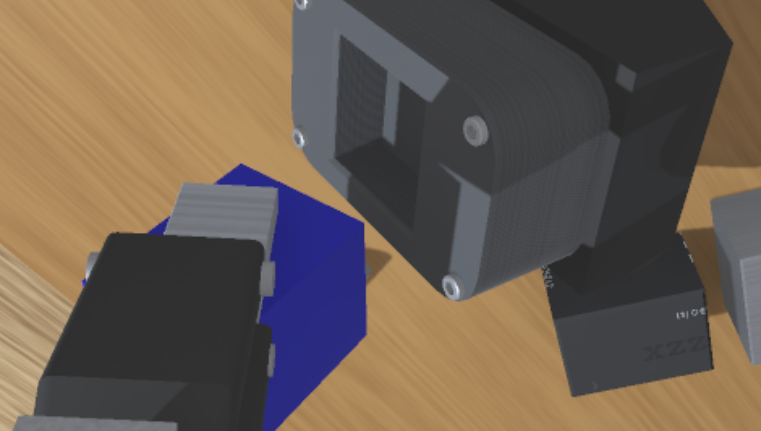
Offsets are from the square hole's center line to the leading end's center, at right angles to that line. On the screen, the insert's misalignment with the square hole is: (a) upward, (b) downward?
(b) downward
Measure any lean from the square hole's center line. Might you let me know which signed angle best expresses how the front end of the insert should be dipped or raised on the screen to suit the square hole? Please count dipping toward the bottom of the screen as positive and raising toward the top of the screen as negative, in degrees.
+17.7°
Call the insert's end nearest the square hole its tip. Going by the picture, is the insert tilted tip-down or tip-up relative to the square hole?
tip-up
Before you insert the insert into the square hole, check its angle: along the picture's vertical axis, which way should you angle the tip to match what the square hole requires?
Down
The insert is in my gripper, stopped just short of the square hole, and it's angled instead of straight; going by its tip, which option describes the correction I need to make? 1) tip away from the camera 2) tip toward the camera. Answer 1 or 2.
2
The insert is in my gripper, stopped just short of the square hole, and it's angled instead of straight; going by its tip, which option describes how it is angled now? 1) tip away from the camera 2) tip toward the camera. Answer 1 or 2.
1
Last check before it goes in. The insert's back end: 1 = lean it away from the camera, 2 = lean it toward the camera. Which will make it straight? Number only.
1
